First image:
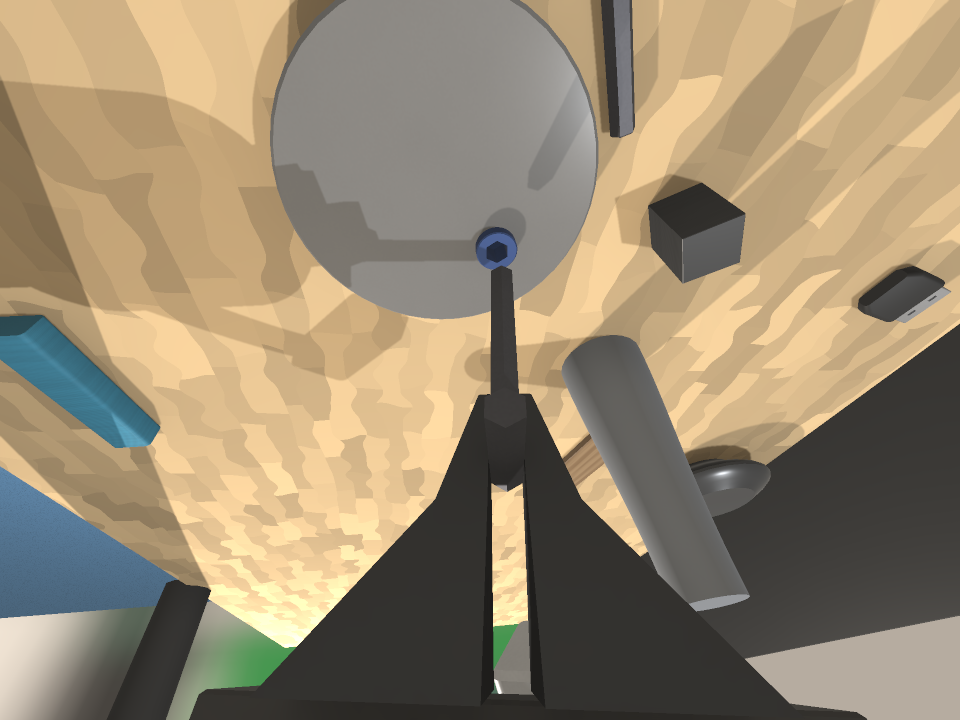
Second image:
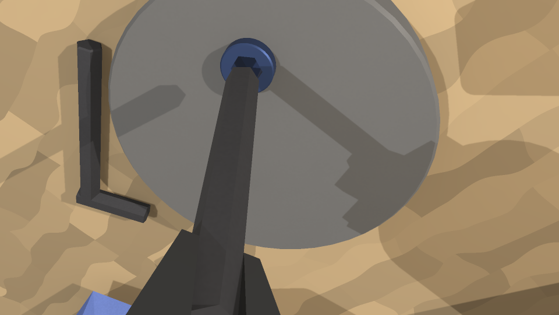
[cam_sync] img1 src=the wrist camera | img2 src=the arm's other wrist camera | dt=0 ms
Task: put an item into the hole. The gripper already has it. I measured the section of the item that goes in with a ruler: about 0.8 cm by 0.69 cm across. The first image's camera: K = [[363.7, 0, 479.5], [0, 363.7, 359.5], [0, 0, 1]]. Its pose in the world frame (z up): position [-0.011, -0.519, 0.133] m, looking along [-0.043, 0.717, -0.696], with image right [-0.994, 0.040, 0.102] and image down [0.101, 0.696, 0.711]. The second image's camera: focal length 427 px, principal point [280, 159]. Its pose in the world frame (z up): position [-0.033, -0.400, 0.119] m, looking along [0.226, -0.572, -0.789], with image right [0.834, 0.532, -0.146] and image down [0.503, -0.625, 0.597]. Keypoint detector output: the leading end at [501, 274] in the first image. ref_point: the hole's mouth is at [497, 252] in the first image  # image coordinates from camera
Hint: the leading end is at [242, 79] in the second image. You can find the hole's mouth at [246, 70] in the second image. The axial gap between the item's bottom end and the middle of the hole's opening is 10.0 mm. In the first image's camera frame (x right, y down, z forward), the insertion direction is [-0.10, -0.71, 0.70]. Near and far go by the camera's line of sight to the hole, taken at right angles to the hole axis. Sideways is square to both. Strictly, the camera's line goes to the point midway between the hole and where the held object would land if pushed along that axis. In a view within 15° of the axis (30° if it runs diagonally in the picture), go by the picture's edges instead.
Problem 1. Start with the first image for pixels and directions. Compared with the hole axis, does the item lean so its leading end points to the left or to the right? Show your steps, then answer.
Leading end at [501, 274]
50 mm back along its center line: [504, 398]
If it were straight, that would be at [531, 388]
The difference has a component of 28.7 px to the left
At about 4.12 px/mm, that's 28.7 / 4.12 = 7.0 mm
Its tail end leans asin(7.0 / 50) = 8° that way, so its leading end points to the right
=> Right
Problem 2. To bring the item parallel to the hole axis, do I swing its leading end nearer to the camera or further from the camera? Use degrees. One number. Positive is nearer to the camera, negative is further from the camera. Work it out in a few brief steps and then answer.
Leading end at [501, 274]
50 mm back along its center line: [504, 398]
If it were straight, that would be at [531, 388]
The difference has a component of 4.9 px further from the camera
At about 2.55 px/mm, that's 4.9 / 2.55 = 1.9 mm
Its tail end leans asin(1.9 / 50) = 2° that way, so its leading end points nearer to the camera
=> -2
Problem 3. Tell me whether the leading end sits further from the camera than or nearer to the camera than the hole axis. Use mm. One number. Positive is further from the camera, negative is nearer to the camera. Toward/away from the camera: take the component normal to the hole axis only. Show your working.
The first image: leading end at [501, 274], hole at [497, 252]
The second image: leading end at [242, 79], hole at [246, 70]
Let g be the gap along the axis, d the offset away from the first image's camera, and s the offset to the right in the first image
s ≈ -0.4 mm
In the first image it looks 7.3 mm out along the axis: 0.5 g + 0.86 d = 7.3
In the second image it looks 2.4 mm out along the axis: 0.48 g - 0.87 d + 0.1 s = 2.4
Solving: g = 10.0 mm, d = 2.7 mm
=> 2.7
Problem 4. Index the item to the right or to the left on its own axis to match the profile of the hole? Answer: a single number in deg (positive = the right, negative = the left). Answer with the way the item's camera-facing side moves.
2
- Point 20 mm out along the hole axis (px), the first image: [505, 284]
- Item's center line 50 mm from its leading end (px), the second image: [218, 236]
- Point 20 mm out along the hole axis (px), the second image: [228, 108]
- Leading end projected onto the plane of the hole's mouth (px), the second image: [250, 62]
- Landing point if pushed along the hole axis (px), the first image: [497, 259]
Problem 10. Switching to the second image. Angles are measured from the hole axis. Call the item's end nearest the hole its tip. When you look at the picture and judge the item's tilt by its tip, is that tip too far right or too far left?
The tip is too far left.
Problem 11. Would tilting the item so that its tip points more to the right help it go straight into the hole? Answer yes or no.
yes
